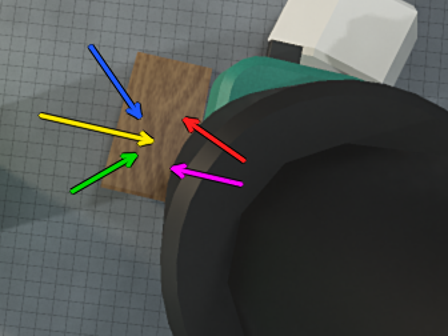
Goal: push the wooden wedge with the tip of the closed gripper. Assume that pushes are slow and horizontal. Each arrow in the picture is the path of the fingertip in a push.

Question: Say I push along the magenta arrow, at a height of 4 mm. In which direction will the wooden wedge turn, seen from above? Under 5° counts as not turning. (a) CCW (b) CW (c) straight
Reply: b
